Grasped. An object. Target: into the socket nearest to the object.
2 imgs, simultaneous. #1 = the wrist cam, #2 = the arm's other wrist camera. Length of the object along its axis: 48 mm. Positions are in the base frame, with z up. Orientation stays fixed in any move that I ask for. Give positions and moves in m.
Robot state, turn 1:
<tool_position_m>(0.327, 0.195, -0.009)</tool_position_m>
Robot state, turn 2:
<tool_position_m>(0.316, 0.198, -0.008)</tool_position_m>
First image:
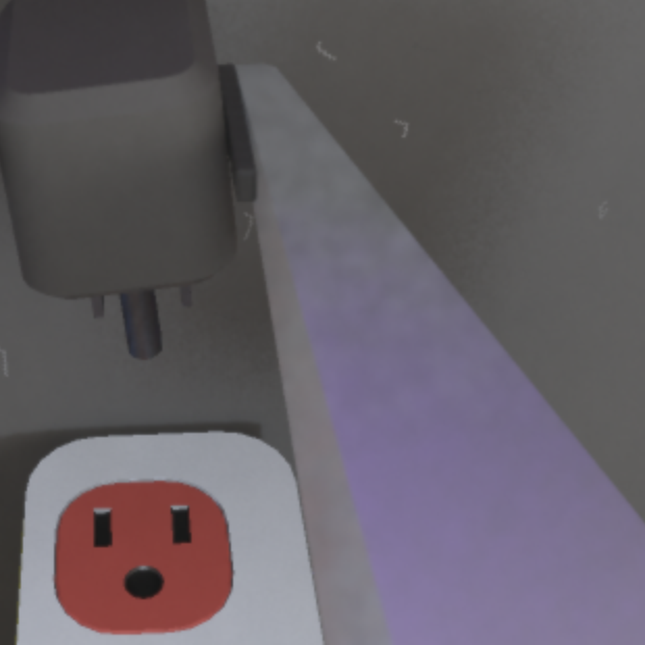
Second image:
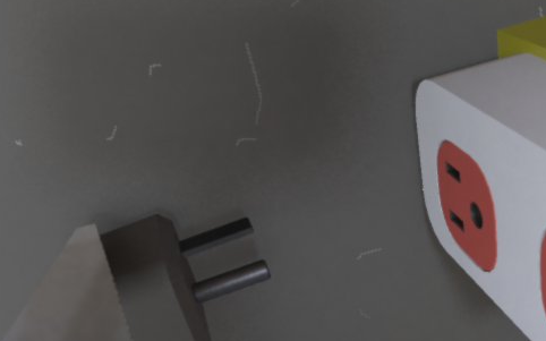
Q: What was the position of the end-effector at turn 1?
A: (0.327, 0.195, -0.009)
